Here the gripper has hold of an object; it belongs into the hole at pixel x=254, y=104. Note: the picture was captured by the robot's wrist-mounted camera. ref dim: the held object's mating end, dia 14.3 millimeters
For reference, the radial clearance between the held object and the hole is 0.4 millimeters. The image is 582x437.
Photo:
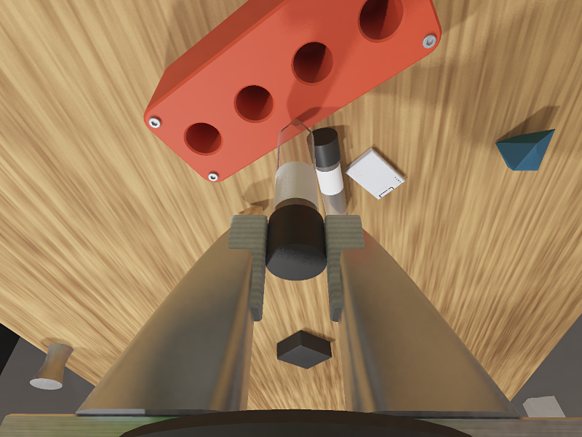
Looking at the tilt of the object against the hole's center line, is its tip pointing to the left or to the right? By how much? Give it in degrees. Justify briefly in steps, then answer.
Tip at [295, 122]
50 mm back along its center line: [295, 205]
If it were straight, that would be at [305, 202]
The difference has a component of 9.5 px to the left
At about 3.09 px/mm, that's 9.5 / 3.09 = 3.1 mm
Its rear end leans asin(3.1 / 50) = 4° that way, so its tip points to the right
=> 4° right
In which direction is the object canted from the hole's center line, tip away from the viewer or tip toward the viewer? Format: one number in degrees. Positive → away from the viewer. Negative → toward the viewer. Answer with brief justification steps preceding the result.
If it were straight, the object would be seen about 30° from end-on
It's seen about 31° from end-on
Its rear end leans 31 - 30 = 1° away from the viewer, so its tip points toward the viewer
=> -1
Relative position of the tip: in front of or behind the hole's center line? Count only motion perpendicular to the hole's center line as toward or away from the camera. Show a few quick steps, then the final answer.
Tip at [295, 122], hole at [254, 104]
Gap along the axis ≈ 0.3 mm
Pushed straight in, it lands at [295, 122]
Its miss has a component of 19.3 px away from the viewer
Scale that way ≈ 2.22 px/mm
Offset = 19.3 / 2.22 = 8.7 mm
=> Behind
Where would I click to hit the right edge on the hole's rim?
[273, 103]
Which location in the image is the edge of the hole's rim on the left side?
[235, 105]
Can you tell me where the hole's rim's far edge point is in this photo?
[256, 121]
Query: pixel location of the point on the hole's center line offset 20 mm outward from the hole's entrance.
[253, 130]
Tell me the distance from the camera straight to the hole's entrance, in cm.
15.1 cm
